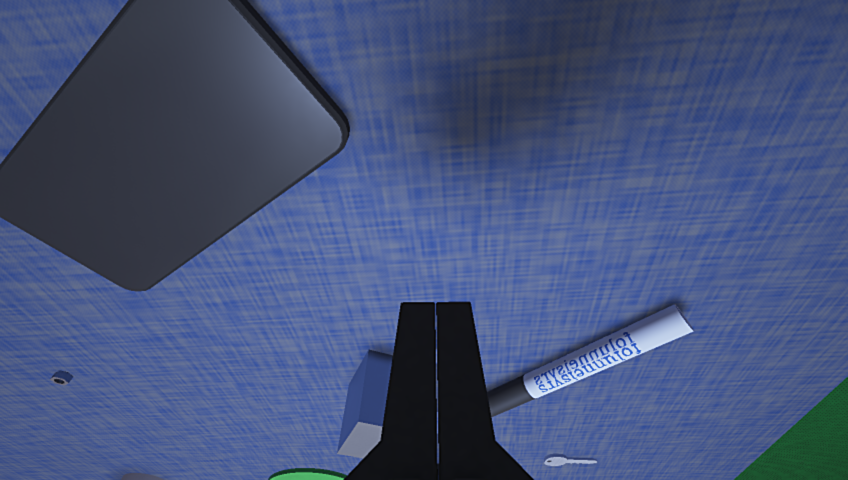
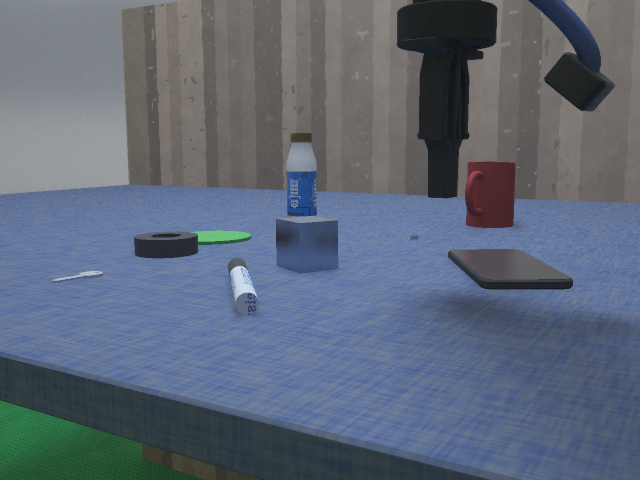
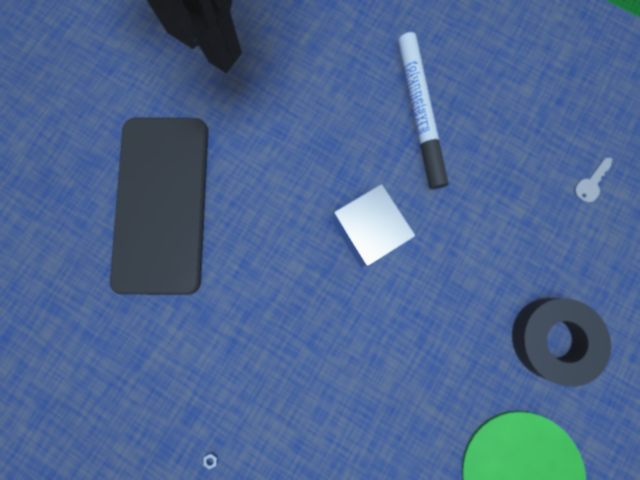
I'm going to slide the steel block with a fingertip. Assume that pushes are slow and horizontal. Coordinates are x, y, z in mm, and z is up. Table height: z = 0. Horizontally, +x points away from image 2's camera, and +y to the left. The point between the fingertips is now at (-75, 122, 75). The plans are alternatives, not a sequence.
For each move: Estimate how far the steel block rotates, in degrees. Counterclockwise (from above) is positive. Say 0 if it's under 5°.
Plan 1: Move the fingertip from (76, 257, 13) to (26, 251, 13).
45
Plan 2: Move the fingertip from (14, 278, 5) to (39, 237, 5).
-40
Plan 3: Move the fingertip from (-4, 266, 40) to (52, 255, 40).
-29
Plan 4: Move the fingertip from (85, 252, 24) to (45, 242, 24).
25
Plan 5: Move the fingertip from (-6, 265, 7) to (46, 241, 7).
-25
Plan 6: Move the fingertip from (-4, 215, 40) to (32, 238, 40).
-27
